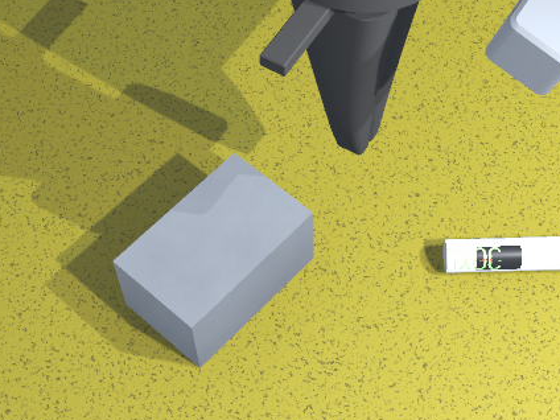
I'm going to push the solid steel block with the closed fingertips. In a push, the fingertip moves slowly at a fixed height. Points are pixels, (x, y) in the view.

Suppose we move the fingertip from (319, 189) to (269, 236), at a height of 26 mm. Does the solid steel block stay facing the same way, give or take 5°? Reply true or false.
false
